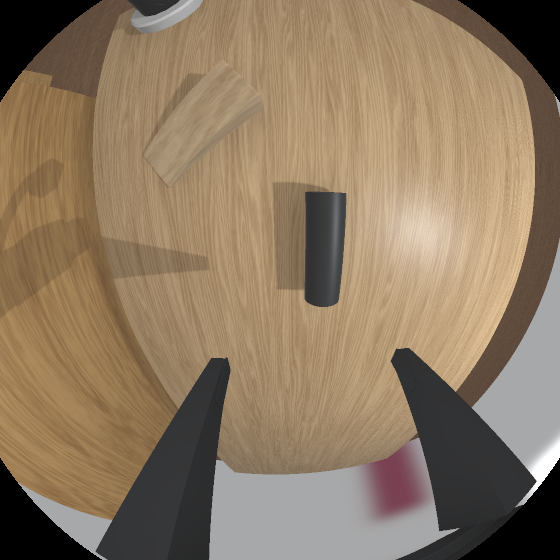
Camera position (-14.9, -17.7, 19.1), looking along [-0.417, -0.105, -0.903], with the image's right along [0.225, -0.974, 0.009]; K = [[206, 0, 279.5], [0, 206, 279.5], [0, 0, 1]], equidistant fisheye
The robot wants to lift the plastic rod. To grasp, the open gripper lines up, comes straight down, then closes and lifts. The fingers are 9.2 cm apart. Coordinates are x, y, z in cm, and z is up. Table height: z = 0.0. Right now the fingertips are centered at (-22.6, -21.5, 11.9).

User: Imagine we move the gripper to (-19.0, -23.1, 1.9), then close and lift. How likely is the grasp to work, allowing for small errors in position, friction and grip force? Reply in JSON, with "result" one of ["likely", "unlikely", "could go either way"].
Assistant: {"result": "likely"}

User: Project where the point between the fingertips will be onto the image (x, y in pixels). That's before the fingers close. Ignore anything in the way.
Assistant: (327, 248)

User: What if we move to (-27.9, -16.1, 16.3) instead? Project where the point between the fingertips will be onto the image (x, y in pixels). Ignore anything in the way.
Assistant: (198, 458)

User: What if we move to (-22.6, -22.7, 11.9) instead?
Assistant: (337, 365)

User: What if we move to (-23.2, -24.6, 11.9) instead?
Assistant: (361, 373)

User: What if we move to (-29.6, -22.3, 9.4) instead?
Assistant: (293, 395)

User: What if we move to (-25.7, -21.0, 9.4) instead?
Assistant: (289, 365)

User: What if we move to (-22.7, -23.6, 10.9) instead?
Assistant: (346, 355)

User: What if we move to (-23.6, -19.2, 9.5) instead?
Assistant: (271, 341)

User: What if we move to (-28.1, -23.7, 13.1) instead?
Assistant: (320, 427)
